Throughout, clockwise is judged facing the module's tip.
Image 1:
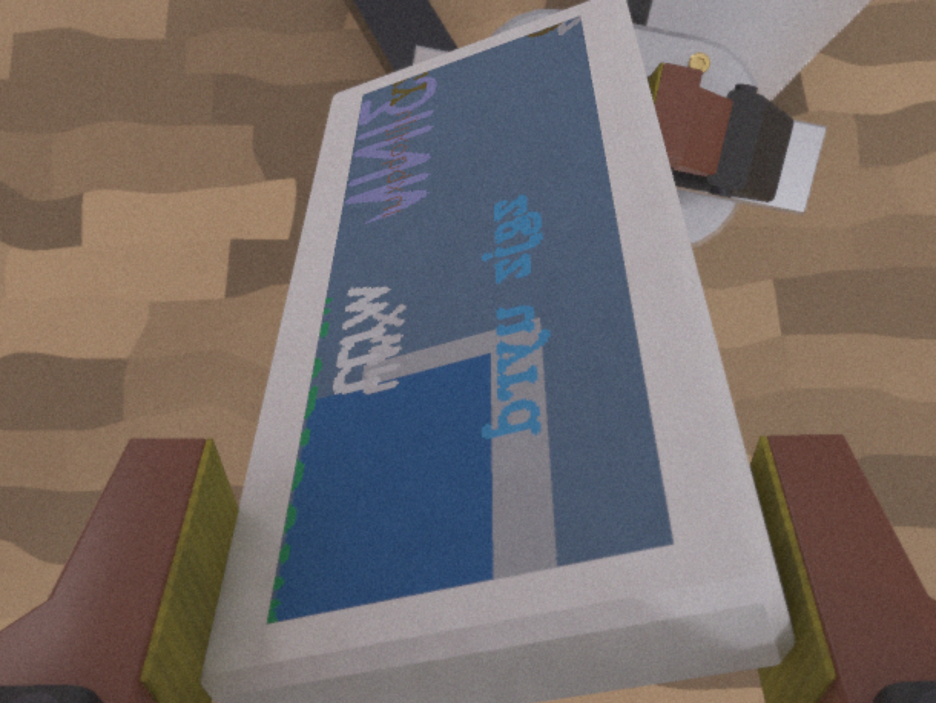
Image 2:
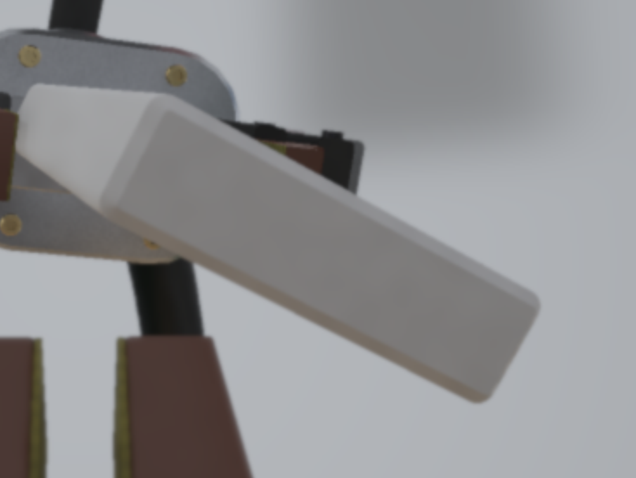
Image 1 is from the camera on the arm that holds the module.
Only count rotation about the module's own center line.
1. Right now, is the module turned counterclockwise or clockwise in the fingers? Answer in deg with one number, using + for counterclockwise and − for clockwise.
-20
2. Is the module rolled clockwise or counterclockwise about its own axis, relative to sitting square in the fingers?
Clockwise
